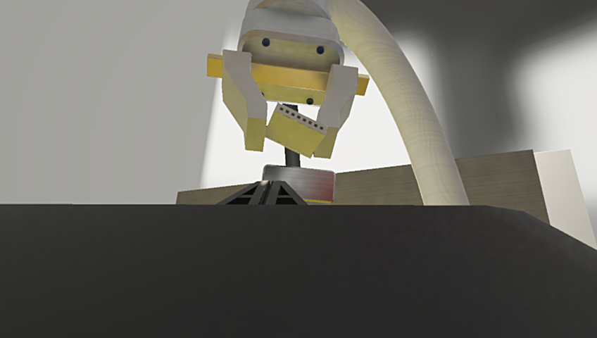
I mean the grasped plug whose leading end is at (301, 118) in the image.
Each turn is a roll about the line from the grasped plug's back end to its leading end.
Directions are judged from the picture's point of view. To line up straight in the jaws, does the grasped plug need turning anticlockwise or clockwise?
anticlockwise

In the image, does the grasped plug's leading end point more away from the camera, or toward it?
toward
